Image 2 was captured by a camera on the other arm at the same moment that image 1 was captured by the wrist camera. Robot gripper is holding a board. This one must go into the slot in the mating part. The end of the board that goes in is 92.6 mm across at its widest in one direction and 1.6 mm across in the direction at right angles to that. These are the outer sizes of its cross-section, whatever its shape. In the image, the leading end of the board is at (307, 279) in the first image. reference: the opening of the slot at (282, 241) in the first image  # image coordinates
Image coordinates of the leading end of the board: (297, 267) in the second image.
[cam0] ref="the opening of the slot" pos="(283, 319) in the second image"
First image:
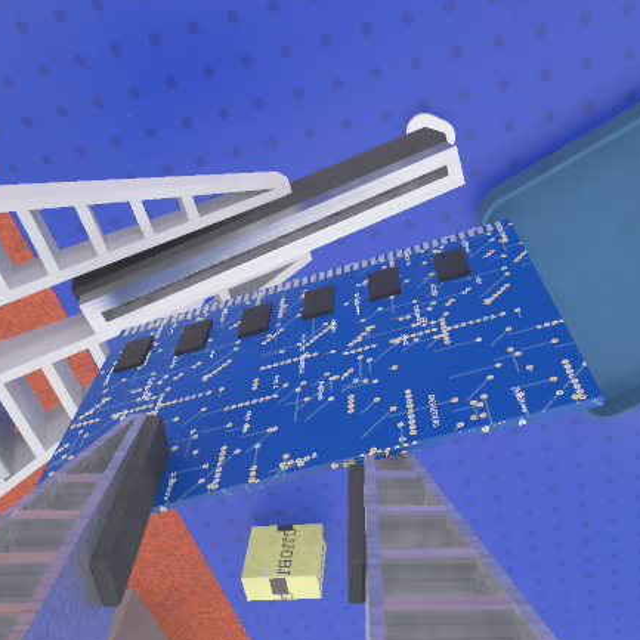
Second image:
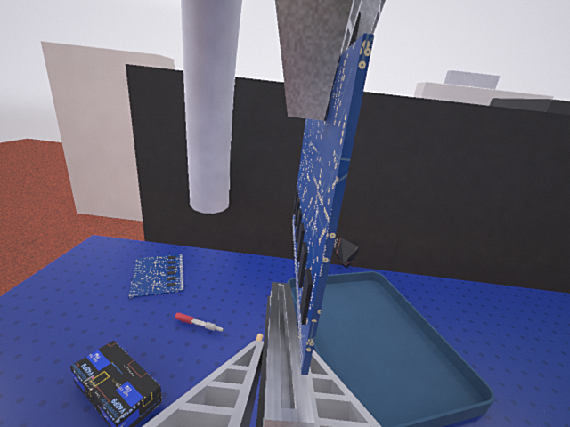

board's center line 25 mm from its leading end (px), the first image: (301, 335)

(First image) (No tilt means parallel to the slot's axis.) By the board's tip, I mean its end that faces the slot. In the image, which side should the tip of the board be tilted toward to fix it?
Left

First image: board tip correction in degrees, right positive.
-18

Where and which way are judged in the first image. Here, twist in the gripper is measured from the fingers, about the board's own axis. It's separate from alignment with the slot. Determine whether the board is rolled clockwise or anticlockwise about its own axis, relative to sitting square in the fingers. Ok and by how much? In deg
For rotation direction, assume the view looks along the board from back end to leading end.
17° anticlockwise

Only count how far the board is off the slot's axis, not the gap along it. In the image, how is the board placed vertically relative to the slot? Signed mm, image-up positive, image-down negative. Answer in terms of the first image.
-3.2 mm

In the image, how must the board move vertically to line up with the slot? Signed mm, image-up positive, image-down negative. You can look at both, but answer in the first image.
+3.2 mm
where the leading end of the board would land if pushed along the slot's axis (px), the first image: (287, 253)
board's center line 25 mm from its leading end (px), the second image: (306, 204)

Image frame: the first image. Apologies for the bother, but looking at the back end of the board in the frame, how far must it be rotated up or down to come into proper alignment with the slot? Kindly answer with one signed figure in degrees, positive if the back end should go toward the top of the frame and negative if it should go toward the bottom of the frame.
+6°

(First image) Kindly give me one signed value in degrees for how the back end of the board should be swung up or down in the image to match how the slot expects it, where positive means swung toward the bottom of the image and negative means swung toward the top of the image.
-6°
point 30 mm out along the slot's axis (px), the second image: (290, 241)
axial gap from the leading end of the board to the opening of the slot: 20.5 mm
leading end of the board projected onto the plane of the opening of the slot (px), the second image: (291, 320)
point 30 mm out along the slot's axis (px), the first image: (313, 279)
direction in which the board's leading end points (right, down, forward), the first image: [-0.02, -0.57, 0.82]

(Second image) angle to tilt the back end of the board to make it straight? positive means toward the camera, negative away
-19°

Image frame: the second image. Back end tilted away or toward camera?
toward
